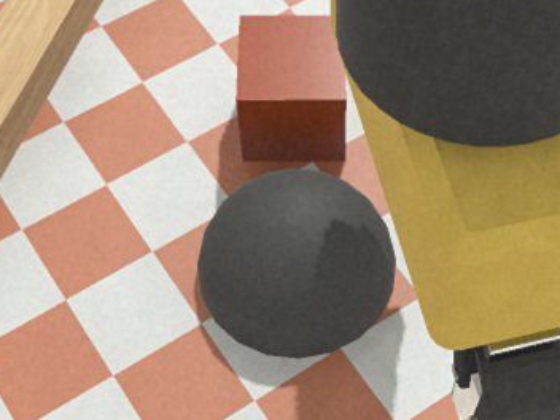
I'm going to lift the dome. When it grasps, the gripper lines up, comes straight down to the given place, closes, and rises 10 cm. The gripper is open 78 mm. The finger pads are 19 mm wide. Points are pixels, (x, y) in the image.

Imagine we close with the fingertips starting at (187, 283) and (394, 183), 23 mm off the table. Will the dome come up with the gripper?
No
